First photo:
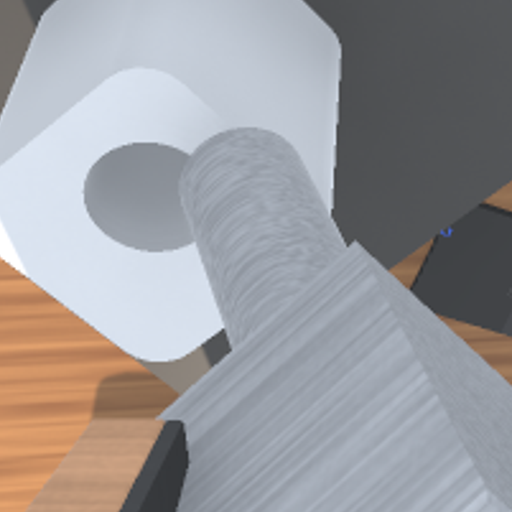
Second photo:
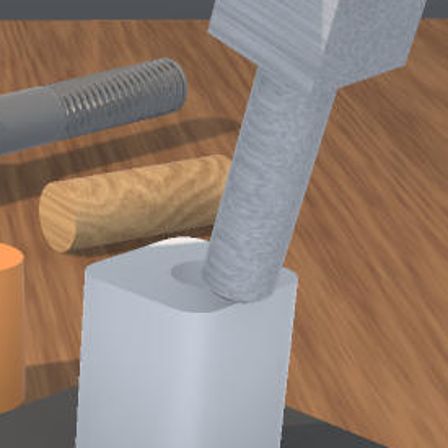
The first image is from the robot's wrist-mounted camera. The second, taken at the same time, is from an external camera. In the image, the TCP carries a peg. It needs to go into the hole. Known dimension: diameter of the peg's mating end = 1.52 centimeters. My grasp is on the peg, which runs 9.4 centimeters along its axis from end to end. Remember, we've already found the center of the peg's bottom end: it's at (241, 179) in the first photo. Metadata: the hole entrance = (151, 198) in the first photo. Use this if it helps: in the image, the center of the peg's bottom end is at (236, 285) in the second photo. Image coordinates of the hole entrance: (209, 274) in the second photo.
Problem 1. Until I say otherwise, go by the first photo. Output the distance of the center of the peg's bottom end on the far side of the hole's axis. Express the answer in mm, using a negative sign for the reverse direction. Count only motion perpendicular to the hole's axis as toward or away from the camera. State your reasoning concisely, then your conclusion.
The first photo: tip at (241, 179), hole at (151, 198)
The second photo: tip at (236, 285), hole at (209, 274)
Let g be the gap along the axis, d the offset away from the first photo's camera, and s the offset to the right in the first photo
s ≈ 10.0 mm
In the first photo it looks -4.6 mm out along the axis: 0.55 g + 0.83 d - 0.04 s = -4.6
In the second photo it looks -2.0 mm out along the axis: 0.94 g + 0.02 d - 0.35 s = -2.0
Solving: g = 1.7 mm, d = -6.2 mm
So: -6.2
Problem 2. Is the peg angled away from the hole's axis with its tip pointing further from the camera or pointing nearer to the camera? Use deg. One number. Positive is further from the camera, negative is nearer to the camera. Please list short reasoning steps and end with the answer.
Tip at (241, 179)
50 mm back along its center line: (332, 391)
If it were straight, that would be at (200, 453)
The difference has a component of 67.7 px nearer to the camera
At about 7.99 px/mm, that's 67.7 / 7.99 = 8.5 mm
Its back end leans asin(8.5 / 50) = 10° that way, so its tip points further from the camera
So: +10
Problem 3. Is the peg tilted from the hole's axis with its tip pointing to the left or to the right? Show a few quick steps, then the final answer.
Tip at (241, 179)
50 mm back along its center line: (332, 391)
If it were straight, that would be at (200, 453)
The difference has a component of 115.8 px to the right
At about 10.55 px/mm, that's 115.8 / 10.55 = 11.0 mm
Its back end leans asin(11.0 / 50) = 13° that way, so its tip points to the left
So: Left
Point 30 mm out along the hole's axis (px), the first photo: (116, 348)
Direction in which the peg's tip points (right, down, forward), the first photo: [-0.38, -0.43, 0.82]
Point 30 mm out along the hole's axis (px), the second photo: (221, 134)
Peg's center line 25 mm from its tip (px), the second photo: (266, 182)
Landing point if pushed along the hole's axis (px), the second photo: (235, 294)
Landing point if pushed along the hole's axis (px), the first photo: (242, 171)
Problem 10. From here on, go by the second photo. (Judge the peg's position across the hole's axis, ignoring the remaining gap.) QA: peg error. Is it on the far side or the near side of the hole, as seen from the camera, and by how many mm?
Near side, 10.4 mm
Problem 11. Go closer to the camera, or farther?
Farther.
